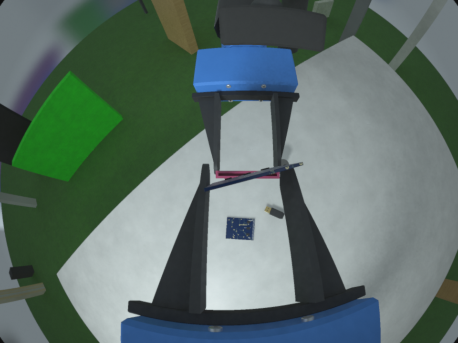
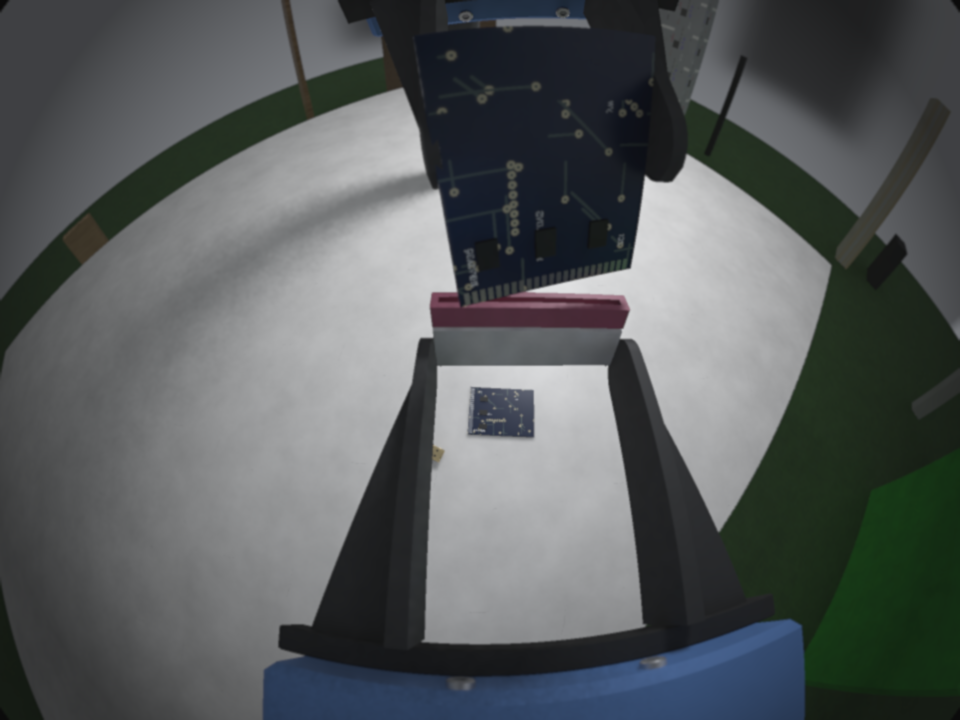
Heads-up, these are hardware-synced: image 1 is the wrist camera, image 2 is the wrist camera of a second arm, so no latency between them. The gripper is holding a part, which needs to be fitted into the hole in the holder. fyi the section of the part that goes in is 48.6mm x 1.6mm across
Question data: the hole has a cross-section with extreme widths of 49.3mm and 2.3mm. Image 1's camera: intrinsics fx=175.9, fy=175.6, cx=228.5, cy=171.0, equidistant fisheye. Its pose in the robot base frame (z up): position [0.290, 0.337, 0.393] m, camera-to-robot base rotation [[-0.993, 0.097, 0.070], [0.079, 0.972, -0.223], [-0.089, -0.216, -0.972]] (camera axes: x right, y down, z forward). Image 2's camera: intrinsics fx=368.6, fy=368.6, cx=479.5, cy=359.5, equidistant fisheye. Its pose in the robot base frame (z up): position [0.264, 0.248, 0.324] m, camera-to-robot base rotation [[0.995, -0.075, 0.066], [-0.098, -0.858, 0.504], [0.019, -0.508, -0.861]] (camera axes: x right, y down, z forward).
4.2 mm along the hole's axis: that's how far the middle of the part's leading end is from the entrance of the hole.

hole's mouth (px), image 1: [247, 174]
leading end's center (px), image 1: [242, 176]
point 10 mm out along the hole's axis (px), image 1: [248, 174]
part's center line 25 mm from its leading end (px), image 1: [246, 176]
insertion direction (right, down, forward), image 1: [0.07, 0.02, 1.00]
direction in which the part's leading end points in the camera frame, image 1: [-0.03, 0.03, 1.00]
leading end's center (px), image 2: [551, 284]
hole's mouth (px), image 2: [532, 299]
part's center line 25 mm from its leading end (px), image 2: [552, 195]
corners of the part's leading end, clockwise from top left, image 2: [461, 303], [626, 266], [629, 269], [462, 307]
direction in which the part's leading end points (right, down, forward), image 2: [0.10, 0.66, 0.75]
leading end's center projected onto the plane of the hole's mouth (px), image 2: [549, 296]
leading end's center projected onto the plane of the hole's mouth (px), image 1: [242, 176]
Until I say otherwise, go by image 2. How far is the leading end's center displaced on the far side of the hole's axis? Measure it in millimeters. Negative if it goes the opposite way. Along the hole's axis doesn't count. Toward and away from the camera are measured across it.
2.2
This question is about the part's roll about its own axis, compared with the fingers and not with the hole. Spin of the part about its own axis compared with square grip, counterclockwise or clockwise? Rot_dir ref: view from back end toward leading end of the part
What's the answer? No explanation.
counterclockwise
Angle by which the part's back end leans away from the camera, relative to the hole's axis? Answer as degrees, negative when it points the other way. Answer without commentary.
-1.3
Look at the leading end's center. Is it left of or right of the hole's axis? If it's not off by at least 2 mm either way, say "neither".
right
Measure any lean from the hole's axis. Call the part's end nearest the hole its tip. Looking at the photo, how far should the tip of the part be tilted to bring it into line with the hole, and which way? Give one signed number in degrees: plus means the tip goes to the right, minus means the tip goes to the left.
-5.6°
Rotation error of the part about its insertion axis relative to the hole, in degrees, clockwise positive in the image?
-14.9
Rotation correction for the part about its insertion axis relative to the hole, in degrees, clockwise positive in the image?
+14.9
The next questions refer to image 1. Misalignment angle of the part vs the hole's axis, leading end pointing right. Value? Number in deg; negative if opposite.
-5.7
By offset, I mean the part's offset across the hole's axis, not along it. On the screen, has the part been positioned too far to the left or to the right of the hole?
It has been positioned too far to the left.
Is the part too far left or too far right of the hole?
left
